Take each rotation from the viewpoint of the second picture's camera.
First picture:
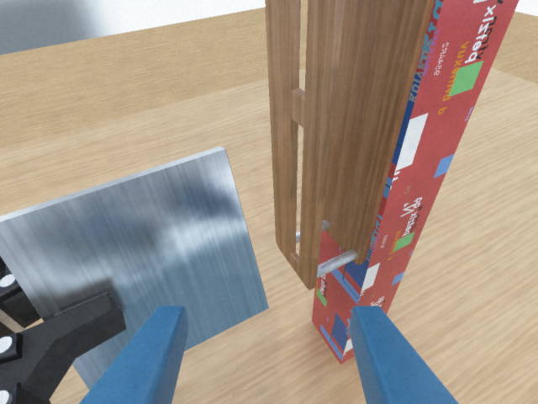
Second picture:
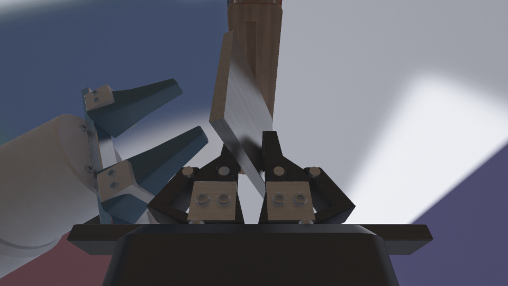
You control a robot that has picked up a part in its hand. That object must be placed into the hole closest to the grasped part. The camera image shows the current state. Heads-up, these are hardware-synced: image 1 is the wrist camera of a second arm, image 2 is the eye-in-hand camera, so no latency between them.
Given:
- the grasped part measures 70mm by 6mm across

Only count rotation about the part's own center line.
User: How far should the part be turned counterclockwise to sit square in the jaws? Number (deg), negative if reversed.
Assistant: -21
